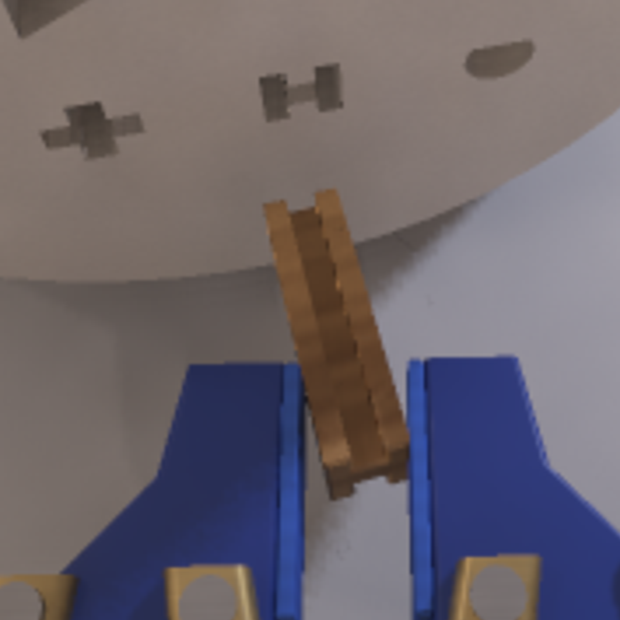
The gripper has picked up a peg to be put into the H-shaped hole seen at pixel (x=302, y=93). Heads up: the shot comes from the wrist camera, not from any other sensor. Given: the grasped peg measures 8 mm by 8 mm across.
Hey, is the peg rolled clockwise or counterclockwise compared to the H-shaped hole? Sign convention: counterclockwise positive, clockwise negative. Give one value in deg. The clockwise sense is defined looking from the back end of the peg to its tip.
0

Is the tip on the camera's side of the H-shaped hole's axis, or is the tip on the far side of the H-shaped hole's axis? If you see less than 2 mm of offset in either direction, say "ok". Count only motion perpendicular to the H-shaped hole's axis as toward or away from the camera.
far side

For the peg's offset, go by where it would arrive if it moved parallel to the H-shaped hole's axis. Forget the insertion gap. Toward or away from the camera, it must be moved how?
Toward the camera

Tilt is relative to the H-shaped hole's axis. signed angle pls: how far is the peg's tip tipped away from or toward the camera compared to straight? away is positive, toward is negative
+8°

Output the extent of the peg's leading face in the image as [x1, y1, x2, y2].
[263, 186, 340, 244]

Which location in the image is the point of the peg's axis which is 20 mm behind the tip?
(344,374)

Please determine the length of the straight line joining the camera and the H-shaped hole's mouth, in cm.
11.3 cm

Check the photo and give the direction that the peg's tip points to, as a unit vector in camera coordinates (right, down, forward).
[-0.28, -0.71, 0.64]

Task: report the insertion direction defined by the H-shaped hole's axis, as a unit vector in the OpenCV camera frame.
[-0.24, -0.81, 0.53]

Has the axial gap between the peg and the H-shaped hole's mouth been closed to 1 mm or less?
no

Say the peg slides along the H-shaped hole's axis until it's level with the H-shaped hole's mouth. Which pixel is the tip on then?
(291,164)
